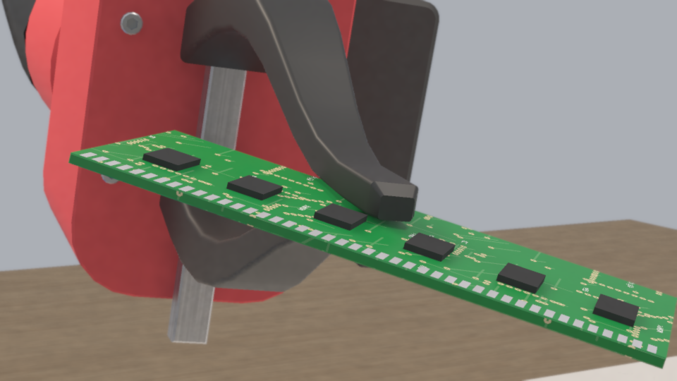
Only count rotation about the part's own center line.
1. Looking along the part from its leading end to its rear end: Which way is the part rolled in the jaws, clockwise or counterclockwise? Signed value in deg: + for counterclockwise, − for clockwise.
-7
